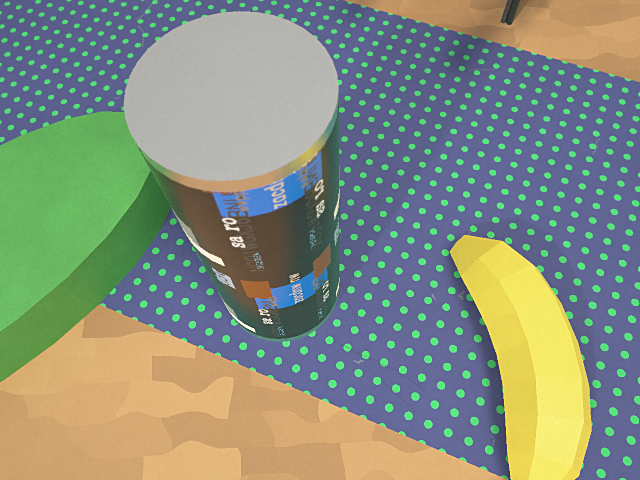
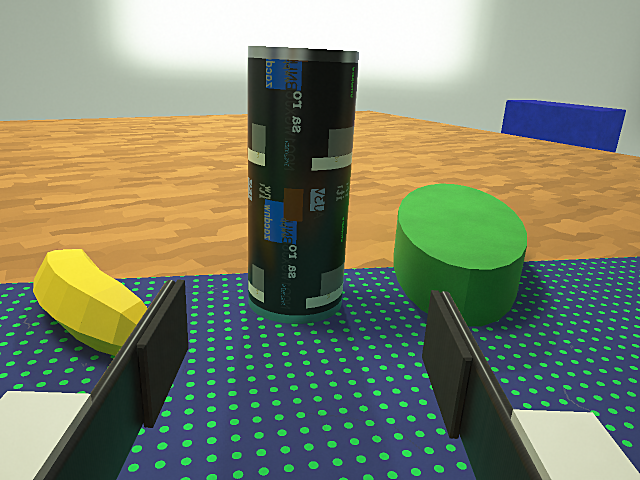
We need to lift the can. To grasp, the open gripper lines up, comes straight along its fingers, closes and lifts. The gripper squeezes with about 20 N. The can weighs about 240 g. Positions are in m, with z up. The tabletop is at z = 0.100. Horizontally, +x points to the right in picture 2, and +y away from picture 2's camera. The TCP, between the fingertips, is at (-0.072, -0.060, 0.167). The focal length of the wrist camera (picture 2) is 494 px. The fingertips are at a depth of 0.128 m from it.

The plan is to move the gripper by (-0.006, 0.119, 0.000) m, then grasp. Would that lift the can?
No.

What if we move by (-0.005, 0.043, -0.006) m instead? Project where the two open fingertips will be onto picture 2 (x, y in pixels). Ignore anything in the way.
(204, 268) and (383, 276)

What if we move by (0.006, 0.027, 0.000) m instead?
(228, 272) and (427, 280)

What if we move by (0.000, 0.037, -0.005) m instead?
(215, 273) and (402, 280)

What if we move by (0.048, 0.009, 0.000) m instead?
(368, 305) and (589, 314)
